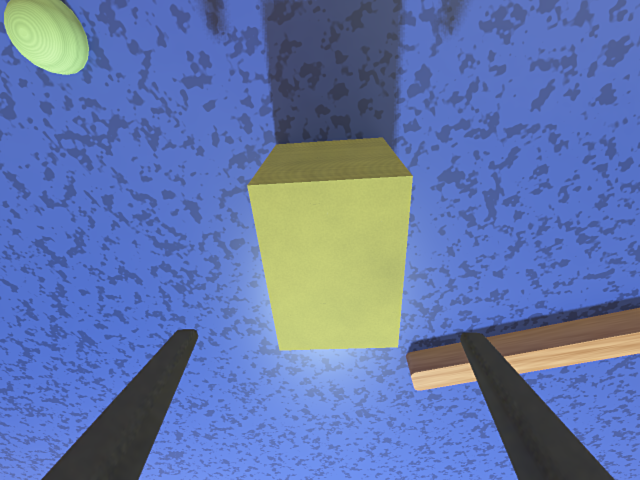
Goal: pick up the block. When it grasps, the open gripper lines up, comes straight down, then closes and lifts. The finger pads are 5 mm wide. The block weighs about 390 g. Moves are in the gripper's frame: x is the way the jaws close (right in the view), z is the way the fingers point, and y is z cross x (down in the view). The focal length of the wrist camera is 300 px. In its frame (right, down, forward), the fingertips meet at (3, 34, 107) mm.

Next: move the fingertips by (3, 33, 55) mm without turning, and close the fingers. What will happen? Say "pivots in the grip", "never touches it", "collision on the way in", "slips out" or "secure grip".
secure grip
